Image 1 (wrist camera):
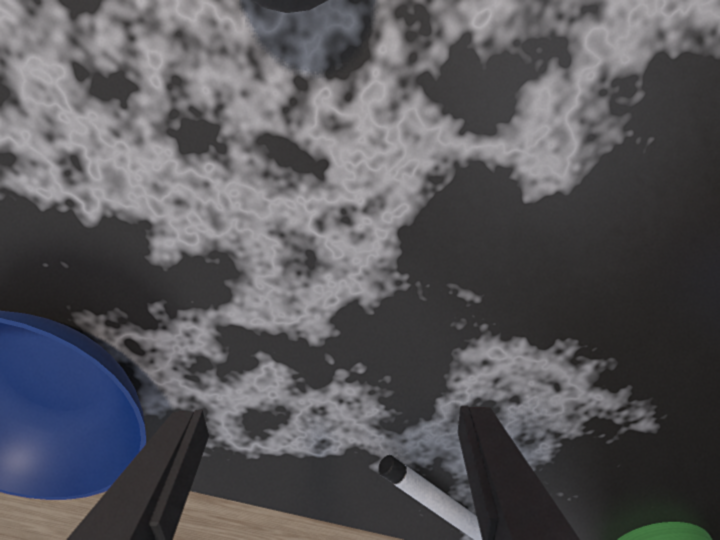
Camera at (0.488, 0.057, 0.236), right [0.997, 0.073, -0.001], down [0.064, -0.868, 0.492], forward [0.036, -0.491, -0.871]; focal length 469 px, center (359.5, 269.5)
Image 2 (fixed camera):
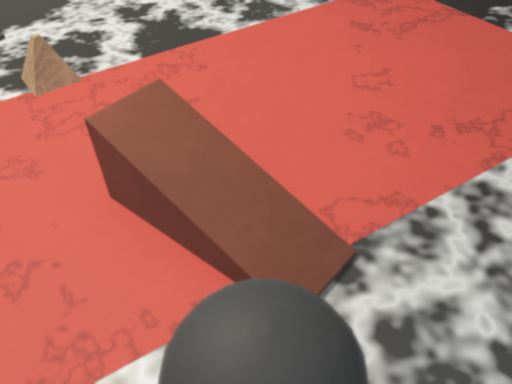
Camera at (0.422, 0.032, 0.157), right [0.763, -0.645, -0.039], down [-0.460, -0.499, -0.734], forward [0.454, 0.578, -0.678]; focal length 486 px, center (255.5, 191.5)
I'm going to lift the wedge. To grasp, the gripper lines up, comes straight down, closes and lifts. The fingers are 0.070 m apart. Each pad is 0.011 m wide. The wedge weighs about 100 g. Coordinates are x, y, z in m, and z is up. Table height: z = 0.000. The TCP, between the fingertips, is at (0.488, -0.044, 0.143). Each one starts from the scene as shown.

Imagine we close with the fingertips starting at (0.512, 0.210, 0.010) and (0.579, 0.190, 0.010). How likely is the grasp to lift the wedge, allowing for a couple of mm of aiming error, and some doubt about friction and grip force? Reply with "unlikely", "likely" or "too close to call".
unlikely

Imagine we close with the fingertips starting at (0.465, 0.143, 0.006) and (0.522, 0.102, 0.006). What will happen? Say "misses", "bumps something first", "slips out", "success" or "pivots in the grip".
slips out

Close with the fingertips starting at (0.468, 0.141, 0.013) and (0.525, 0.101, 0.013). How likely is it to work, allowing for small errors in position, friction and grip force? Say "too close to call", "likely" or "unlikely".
unlikely

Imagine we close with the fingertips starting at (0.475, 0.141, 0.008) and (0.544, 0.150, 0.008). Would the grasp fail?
No

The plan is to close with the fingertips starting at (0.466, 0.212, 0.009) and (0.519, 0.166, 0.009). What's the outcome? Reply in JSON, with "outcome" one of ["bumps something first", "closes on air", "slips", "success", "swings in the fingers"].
{"outcome": "bumps something first"}

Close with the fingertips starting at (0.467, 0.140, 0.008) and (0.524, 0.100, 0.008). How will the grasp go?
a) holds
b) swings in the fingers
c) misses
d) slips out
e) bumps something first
d

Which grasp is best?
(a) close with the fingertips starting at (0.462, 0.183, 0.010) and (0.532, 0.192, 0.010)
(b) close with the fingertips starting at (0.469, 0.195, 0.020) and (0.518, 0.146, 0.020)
(a)

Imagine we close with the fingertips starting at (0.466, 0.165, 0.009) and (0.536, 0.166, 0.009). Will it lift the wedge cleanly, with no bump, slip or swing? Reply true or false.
true

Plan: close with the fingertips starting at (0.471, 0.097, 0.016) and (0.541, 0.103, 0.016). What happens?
A finger hits the ball on the way in.
